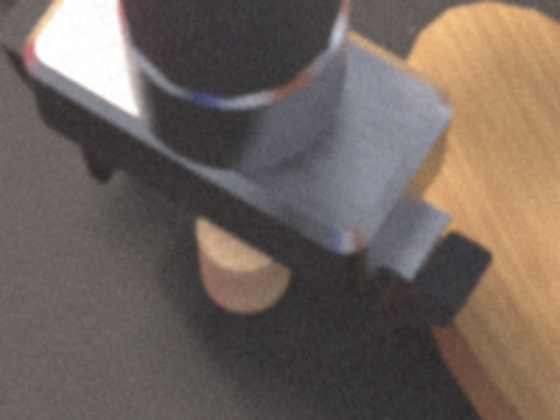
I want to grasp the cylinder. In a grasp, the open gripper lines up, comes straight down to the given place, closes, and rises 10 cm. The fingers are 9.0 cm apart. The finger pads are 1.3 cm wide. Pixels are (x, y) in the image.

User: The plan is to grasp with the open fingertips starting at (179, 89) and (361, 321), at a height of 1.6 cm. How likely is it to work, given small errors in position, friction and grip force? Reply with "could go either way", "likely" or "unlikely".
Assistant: unlikely
